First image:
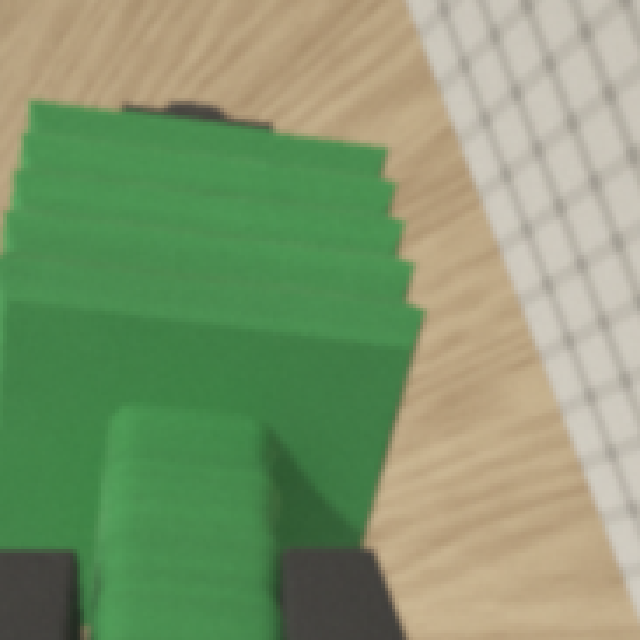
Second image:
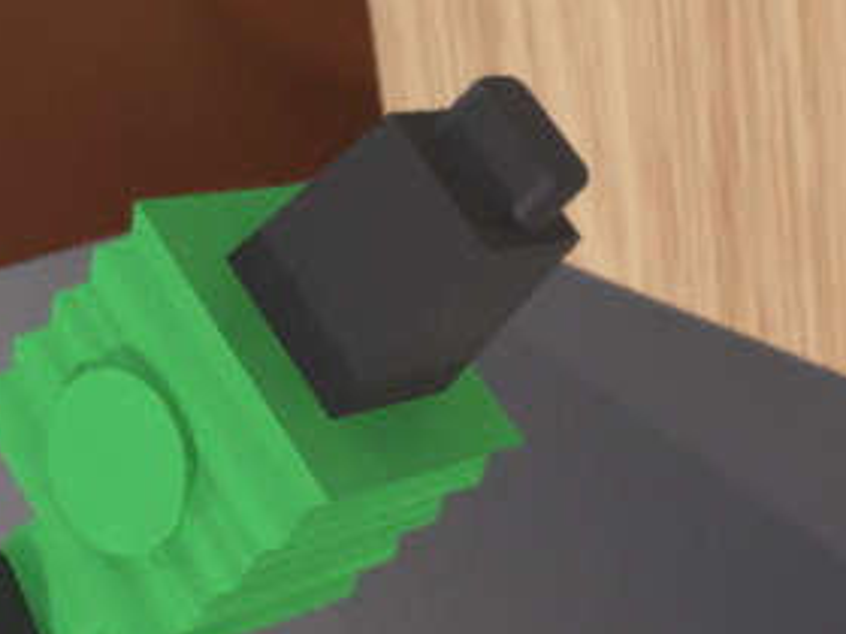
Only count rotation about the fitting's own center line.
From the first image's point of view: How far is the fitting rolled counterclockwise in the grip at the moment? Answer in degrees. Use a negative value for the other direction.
-8
